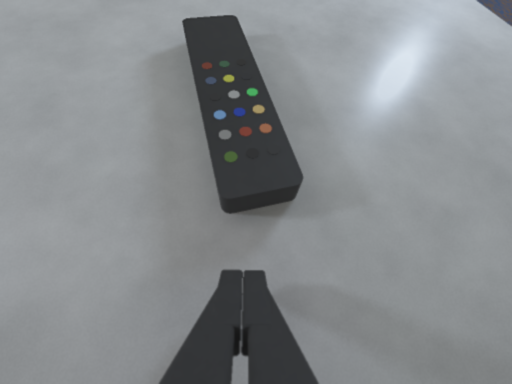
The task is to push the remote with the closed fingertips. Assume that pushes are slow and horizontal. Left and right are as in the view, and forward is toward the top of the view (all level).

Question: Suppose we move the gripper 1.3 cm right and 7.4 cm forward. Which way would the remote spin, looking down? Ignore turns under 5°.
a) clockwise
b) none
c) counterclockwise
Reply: c

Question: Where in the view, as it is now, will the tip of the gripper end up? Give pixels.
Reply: (268, 148)

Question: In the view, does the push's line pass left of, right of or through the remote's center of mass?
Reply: Right of it

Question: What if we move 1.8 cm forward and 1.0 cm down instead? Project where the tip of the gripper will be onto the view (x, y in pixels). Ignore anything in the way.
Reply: (243, 245)

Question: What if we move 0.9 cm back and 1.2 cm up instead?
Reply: (242, 301)
